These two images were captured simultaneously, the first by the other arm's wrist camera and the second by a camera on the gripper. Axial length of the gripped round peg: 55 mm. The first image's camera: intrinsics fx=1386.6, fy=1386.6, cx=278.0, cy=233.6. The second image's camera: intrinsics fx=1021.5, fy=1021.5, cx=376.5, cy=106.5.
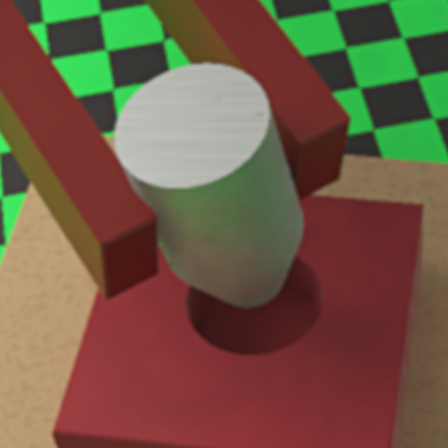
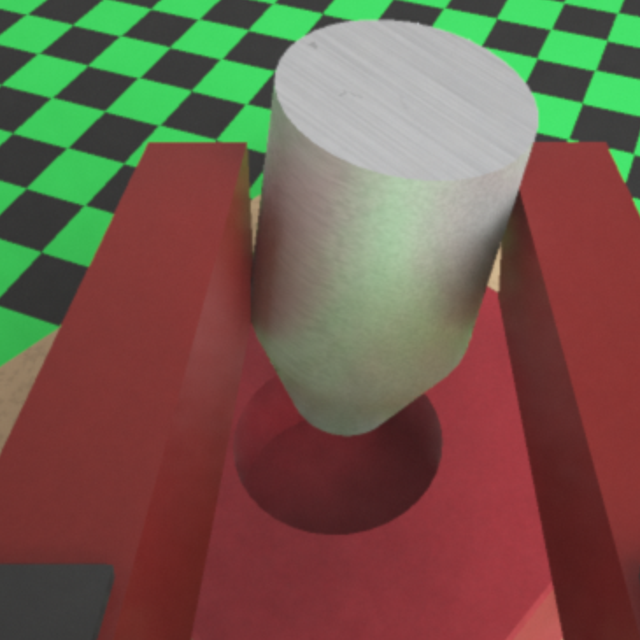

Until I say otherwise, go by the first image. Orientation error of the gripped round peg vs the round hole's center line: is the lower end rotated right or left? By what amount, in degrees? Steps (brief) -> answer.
Lower end at [251, 278]
50 mm back along its center line: [198, 141]
If it were straight, that would be at [232, 123]
The difference has a component of 36.0 px left
At about 5.03 px/mm, that's 36.0 / 5.03 = 7.2 mm
Its top leans asin(7.2 / 50) = 8° that way, so its lower end points right
So: right, 8°
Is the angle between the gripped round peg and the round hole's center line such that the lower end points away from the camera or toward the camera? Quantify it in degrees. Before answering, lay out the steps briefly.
Lower end at [251, 278]
50 mm back along its center line: [198, 141]
If it were straight, that would be at [232, 123]
The difference has a component of 11.7 px toward the camera
At about 3.58 px/mm, that's 11.7 / 3.58 = 3.3 mm
Its top leans asin(3.3 / 50) = 4° that way, so its lower end points away from the camera
So: away, 4°
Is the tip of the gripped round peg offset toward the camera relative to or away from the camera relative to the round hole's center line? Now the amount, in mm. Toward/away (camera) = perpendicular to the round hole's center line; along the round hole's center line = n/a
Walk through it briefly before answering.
The first image: lower end at [251, 278], round hole at [254, 299]
The second image: lower end at [342, 391], round hole at [338, 438]
Let g be the gap along the axis, d the offset away from the first image's camera, and s the offset to the right in the first image
s ≈ -0.2 mm
In the first image it looks 4.7 mm out along the axis: 0.61 g + 0.79 d = 4.7
In the second image it looks 6.6 mm out along the axis: 0.58 g - 0.7 d + 0.41 s = 6.6
Solving: g = 9.7 mm, d = -1.5 mm
So: toward, 1.5 mm
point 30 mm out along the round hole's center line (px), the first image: [244, 214]
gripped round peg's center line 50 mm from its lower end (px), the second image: [400, 128]
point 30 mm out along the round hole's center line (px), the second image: [333, 302]
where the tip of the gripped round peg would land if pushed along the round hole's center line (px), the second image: [343, 431]
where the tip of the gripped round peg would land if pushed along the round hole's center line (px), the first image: [254, 304]
